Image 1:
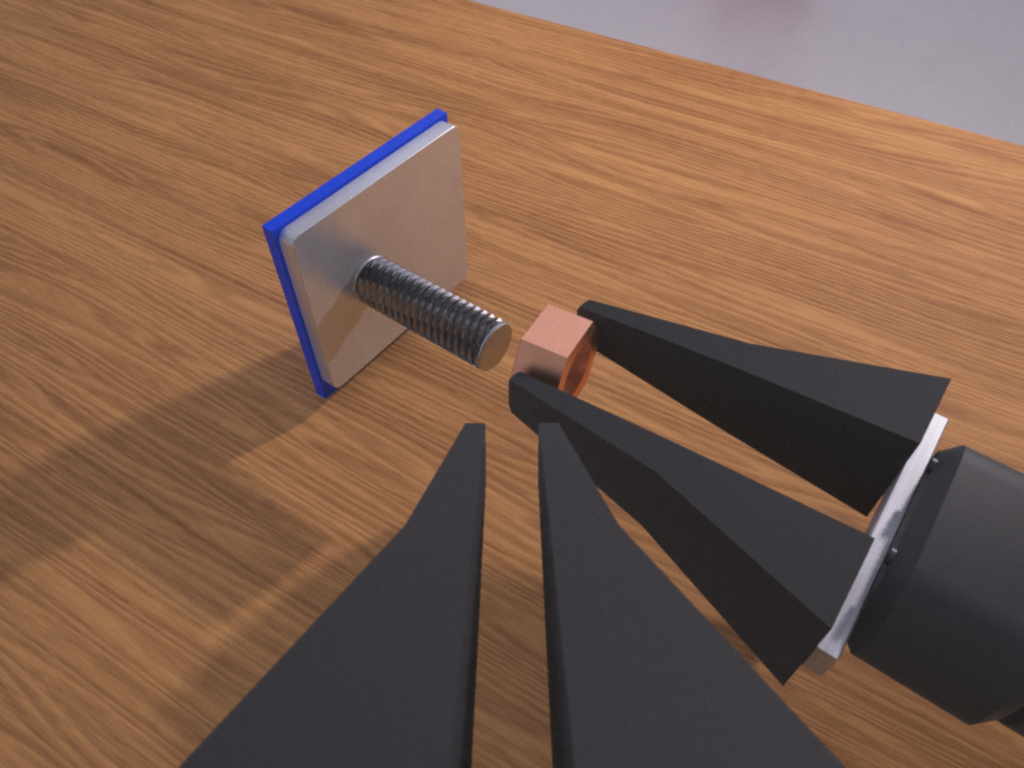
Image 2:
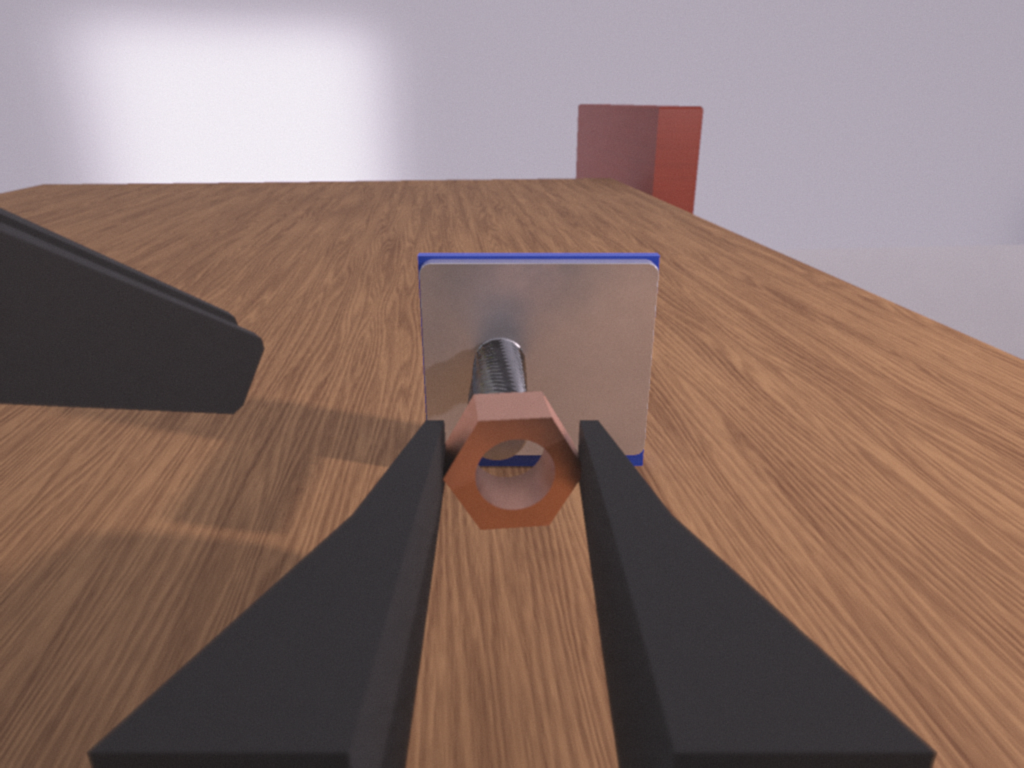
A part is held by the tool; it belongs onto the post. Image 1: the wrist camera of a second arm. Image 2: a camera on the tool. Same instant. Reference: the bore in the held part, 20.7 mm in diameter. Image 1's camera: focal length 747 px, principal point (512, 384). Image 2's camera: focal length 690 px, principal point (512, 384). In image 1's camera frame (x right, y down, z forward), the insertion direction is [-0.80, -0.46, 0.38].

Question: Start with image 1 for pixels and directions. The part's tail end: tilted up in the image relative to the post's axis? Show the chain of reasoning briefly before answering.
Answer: Leading end at (533, 353)
10 mm back along its center line: (559, 363)
If it were straight, that would be at (557, 366)
The difference has a component of 2.7 px up in the image
At about 2.93 px/mm, that's 2.7 / 2.93 = 0.9 mm
Its tail end leans asin(0.9 / 10) = 5° that way, so its leading end points down in the image
So: yes
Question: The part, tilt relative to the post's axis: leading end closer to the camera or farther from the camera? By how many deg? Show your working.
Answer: Leading end at (533, 353)
10 mm back along its center line: (559, 363)
If it were straight, that would be at (557, 366)
The difference has a component of 0.7 px farther from the camera
At about 1.01 px/mm, that's 0.7 / 1.01 = 0.7 mm
Its tail end leans asin(0.7 / 10) = 4° that way, so its leading end points closer to the camera
So: 4° closer
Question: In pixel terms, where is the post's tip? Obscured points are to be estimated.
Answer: (496, 347)
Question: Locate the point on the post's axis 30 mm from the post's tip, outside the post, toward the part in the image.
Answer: (567, 386)
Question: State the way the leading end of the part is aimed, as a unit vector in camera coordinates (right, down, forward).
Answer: [-0.87, -0.38, 0.32]
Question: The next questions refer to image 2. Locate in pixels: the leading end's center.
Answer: (508, 445)
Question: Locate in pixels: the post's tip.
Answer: (496, 432)
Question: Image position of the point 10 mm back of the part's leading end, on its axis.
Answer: (512, 462)
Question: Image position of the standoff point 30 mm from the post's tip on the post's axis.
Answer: (494, 484)
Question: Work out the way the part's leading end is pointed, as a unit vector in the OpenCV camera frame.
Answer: [-0.12, -0.38, 0.92]
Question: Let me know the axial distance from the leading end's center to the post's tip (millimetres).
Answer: 13.4
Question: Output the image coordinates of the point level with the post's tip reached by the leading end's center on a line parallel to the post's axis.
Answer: (508, 424)
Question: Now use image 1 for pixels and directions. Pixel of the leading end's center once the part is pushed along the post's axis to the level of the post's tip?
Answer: (502, 336)
